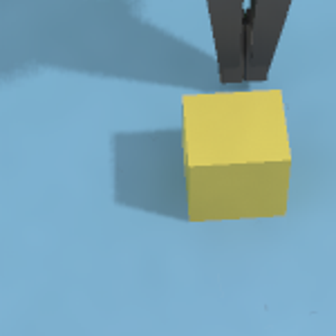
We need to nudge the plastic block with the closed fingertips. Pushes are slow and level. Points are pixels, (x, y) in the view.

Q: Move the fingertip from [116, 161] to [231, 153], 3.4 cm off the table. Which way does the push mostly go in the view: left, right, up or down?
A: right

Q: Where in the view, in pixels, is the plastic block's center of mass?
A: [234, 156]

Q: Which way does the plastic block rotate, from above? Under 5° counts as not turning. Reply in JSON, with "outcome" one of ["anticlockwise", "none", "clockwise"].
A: {"outcome": "anticlockwise"}
